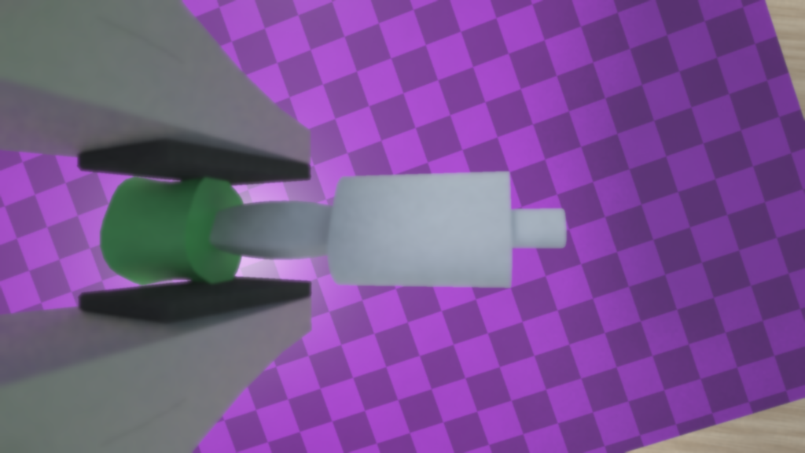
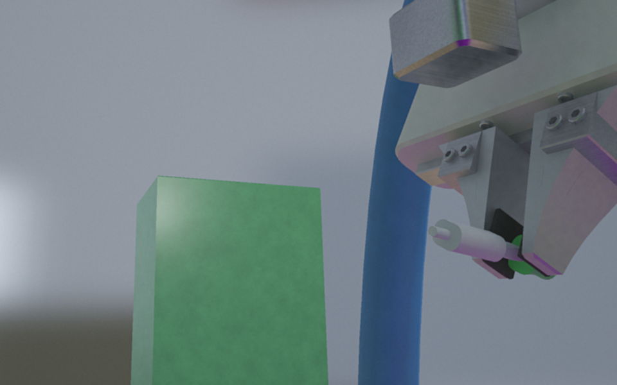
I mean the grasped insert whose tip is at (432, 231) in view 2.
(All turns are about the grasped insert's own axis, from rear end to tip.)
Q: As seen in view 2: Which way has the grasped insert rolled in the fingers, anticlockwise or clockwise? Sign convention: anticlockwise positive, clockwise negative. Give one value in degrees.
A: -26
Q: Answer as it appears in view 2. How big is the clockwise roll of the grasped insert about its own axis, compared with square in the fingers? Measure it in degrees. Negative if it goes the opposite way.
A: +26
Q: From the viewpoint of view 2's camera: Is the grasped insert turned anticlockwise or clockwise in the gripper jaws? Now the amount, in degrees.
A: Clockwise, 26 degrees
